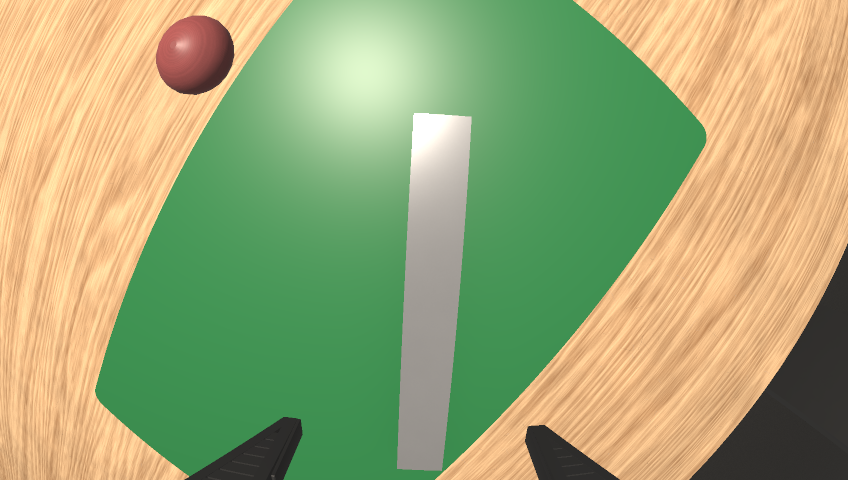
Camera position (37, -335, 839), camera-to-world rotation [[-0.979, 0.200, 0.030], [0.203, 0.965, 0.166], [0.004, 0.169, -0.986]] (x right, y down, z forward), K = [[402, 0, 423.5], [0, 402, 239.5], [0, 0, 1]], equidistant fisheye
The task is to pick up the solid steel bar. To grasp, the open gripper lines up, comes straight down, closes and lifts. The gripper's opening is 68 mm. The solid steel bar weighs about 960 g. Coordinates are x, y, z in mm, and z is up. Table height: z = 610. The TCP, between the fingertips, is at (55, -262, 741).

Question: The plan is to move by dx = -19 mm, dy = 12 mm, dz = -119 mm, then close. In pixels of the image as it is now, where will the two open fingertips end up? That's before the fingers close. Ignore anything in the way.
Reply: (395, 317) and (511, 320)

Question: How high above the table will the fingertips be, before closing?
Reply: 12 mm

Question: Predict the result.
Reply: It's held firmly, and lifts cleanly.

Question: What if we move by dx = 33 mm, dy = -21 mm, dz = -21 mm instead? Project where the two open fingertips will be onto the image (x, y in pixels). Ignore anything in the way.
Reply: (218, 350) and (406, 367)

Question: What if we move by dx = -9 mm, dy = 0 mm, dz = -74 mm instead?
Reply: (363, 330) and (508, 334)

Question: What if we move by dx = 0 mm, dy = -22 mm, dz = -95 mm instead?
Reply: (340, 278) and (476, 282)

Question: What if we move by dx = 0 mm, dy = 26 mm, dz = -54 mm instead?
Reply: (352, 403) and (504, 406)
